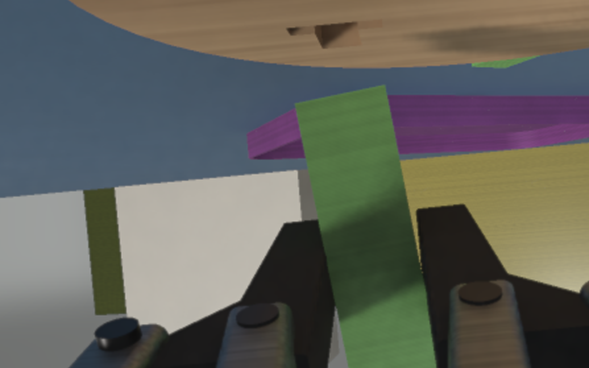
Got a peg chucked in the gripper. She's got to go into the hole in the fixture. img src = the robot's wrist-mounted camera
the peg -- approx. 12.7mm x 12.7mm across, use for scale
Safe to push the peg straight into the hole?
No. Swing the peg's rear end 7 degrees left, pivoting on its tip. Then push it straight in.
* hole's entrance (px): [338, 36]
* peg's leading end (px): [343, 101]
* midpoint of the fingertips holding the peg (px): [377, 242]
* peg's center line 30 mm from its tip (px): [383, 300]
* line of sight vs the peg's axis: 81 degrees
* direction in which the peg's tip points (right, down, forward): [-0.20, -0.98, -0.04]
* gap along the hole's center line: 9.4 mm
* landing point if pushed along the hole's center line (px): [338, 36]
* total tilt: 7 degrees
